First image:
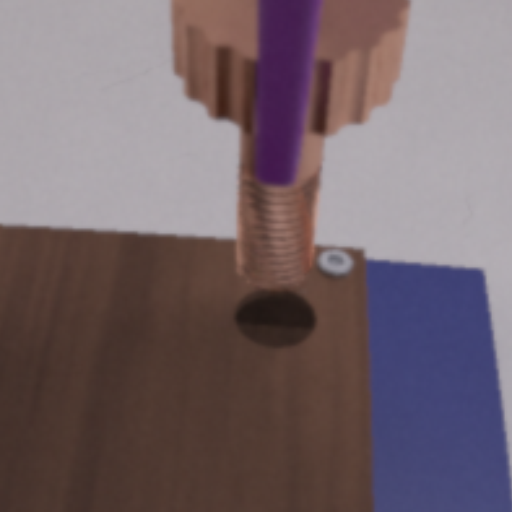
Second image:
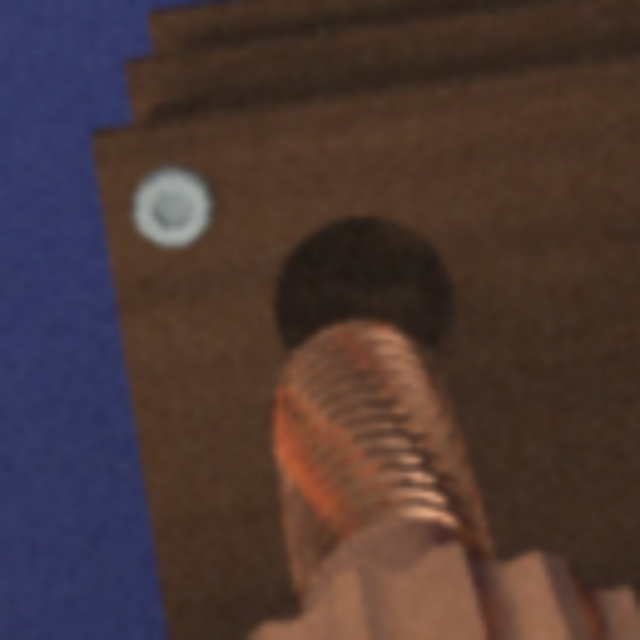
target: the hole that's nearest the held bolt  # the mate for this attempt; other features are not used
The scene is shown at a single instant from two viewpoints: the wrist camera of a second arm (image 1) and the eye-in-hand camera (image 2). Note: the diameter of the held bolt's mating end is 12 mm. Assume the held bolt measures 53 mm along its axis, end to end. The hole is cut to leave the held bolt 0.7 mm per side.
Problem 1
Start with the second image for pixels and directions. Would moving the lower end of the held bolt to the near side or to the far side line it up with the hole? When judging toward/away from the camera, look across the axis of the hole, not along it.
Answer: near side
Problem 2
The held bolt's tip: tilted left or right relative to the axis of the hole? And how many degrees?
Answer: left, 8 degrees
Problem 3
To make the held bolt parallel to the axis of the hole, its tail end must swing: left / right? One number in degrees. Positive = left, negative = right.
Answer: 8
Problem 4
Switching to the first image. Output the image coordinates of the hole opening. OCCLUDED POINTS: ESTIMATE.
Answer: [275, 317]
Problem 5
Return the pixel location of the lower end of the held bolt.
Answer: [273, 262]
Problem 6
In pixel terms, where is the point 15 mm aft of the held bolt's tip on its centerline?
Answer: [278, 198]
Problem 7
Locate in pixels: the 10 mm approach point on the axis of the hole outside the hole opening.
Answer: [280, 272]
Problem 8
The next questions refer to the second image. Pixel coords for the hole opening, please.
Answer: [364, 304]
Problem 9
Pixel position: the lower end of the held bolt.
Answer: [358, 400]
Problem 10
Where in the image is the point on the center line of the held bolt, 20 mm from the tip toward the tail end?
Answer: [395, 573]
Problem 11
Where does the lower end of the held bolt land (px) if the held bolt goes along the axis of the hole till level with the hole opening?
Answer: [364, 319]
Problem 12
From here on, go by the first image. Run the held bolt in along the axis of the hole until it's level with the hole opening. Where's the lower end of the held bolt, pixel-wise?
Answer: [268, 315]
